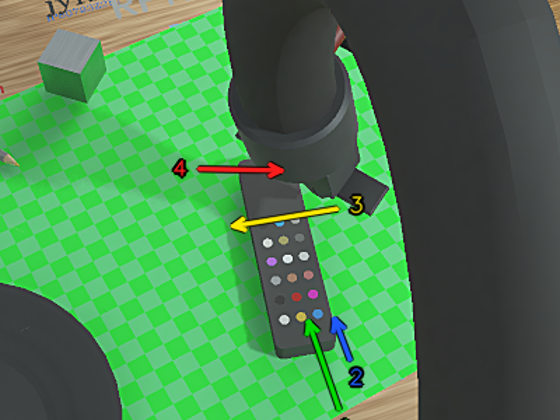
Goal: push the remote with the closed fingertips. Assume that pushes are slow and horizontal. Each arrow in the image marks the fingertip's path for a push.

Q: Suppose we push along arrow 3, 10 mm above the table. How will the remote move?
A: It slides, and turns counterclockwise by about 40° (seen from above).
